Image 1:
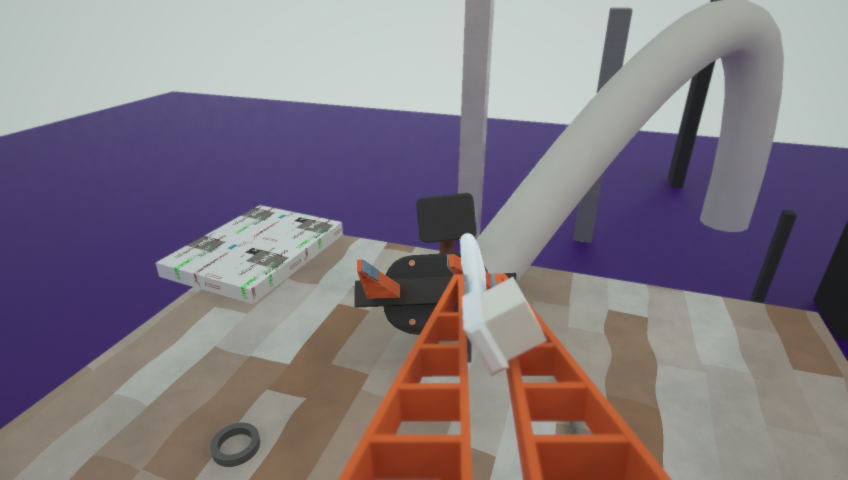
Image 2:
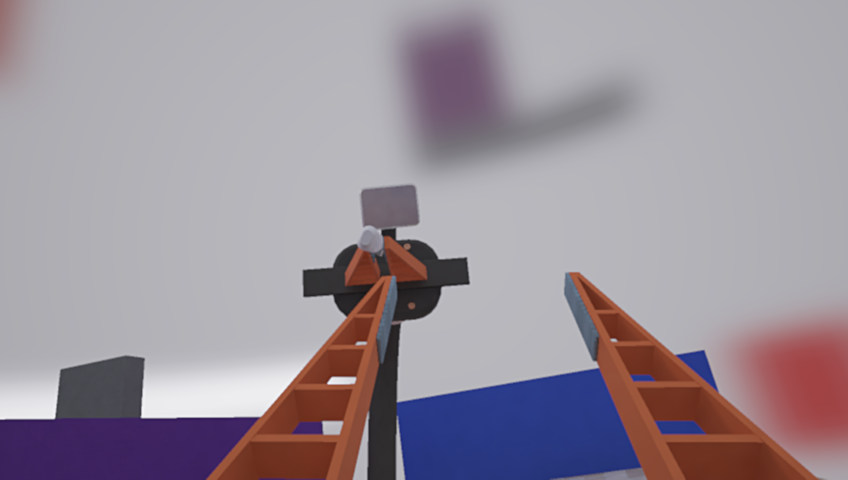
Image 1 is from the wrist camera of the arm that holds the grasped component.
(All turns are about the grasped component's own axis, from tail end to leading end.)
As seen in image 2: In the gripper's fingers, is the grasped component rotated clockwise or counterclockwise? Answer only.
Clockwise

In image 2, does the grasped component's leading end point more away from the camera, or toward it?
Toward

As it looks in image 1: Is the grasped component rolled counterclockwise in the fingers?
Yes
